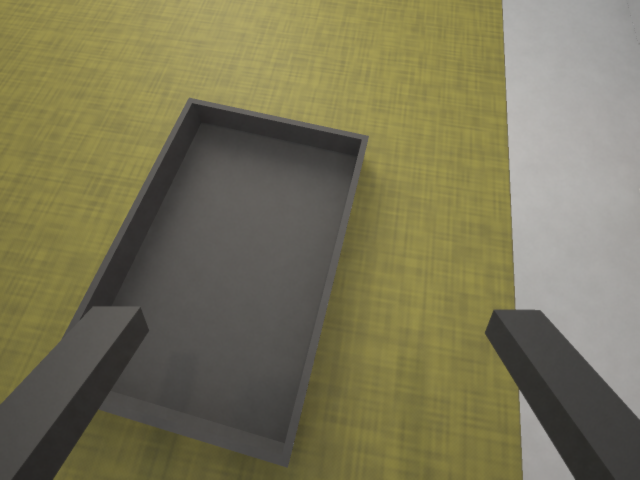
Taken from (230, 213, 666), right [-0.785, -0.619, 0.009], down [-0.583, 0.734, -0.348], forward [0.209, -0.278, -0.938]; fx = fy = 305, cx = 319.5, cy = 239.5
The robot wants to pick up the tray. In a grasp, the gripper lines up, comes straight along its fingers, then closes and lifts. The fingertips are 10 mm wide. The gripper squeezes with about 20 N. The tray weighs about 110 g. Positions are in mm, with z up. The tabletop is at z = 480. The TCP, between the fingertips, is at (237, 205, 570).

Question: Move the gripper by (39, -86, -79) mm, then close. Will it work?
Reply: Yes

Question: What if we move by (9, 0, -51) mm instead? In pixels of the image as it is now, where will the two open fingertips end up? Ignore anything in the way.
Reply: (190, 316) and (413, 317)

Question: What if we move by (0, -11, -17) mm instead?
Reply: (194, 297) and (476, 299)

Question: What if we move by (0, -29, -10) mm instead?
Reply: (223, 254) and (509, 257)

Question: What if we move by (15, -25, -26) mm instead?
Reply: (200, 253) and (449, 255)

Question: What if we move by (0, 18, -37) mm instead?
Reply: (159, 363) and (418, 364)

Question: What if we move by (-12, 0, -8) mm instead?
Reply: (185, 343) and (508, 345)
